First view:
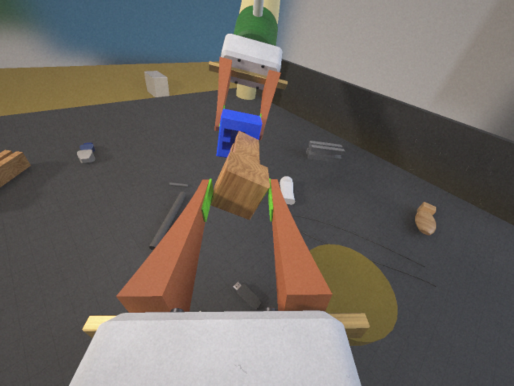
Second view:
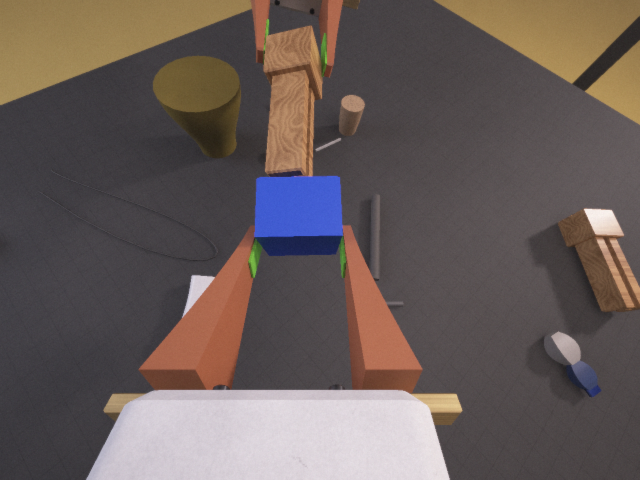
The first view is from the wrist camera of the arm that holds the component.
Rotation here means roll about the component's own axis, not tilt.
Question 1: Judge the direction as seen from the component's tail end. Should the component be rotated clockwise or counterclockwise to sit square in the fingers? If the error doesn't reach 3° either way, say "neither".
Counterclockwise
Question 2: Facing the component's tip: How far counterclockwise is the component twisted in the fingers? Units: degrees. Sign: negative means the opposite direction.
26.5
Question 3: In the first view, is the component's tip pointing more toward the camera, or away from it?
Away
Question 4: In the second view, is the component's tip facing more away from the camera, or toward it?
Toward
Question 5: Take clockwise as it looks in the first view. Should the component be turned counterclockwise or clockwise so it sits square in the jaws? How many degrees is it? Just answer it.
26.5° counterclockwise
